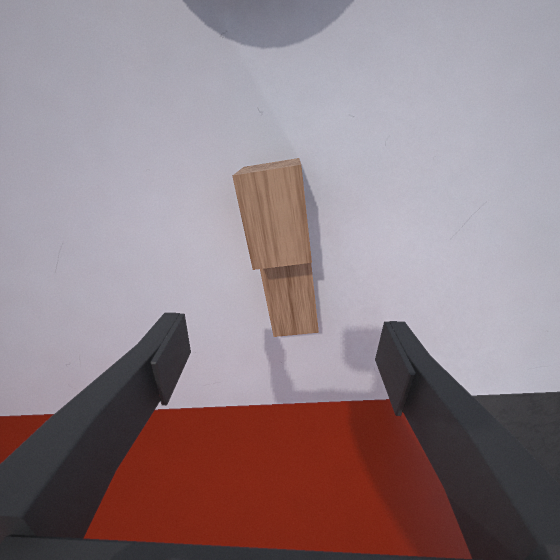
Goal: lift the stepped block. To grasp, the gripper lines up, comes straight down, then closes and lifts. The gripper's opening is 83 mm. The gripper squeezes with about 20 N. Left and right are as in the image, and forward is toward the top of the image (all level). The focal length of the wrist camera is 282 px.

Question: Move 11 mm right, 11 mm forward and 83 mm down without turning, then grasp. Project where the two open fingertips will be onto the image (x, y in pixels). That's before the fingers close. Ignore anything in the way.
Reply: (240, 243) and (363, 247)

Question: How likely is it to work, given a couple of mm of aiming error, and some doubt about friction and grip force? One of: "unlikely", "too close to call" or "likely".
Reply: likely

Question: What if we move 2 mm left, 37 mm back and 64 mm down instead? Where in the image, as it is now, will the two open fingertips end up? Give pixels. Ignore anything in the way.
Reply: (222, 317) and (341, 322)

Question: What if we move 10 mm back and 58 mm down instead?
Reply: (219, 288) and (350, 293)
